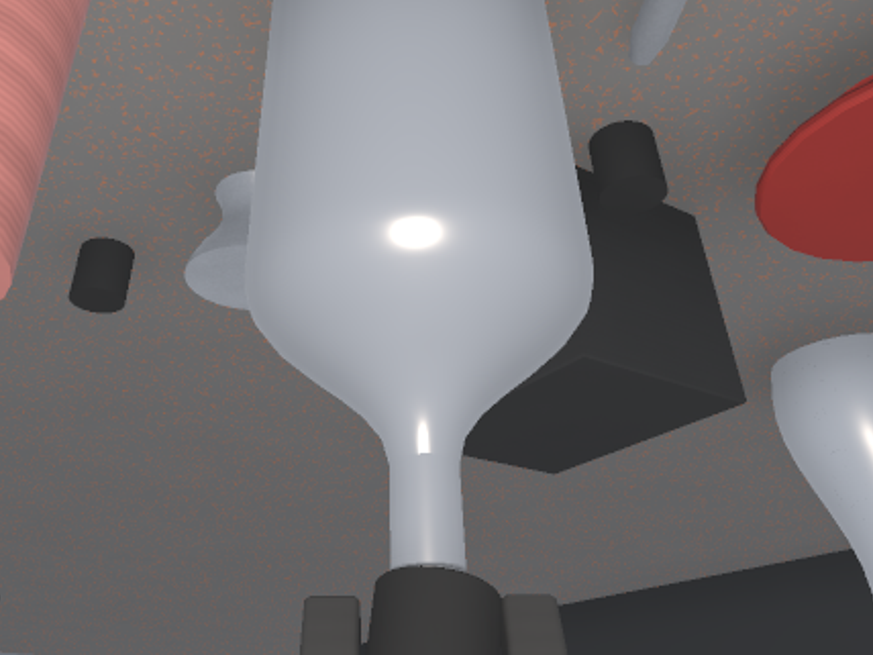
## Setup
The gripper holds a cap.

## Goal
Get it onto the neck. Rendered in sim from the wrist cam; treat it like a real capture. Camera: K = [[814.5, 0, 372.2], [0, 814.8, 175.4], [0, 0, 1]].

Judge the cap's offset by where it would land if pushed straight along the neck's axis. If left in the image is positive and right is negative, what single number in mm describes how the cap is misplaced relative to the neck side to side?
-1 mm
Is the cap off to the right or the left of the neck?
It's off to the right.
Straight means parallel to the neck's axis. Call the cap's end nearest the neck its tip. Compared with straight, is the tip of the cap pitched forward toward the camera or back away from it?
The tip is pitched back away from the camera.
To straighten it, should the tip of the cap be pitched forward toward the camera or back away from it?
The tip should be pitched forward toward the camera.
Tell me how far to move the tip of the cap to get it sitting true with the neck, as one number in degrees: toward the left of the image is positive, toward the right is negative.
7°
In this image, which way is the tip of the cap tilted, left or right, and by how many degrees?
Right, 7 degrees
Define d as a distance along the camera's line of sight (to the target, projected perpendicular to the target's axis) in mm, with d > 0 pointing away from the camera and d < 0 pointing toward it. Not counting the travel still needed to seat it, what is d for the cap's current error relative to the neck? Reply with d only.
-3
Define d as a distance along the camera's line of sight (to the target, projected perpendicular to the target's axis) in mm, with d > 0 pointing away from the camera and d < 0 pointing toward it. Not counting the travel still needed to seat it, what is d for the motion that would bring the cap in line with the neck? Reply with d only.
3
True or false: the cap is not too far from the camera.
True
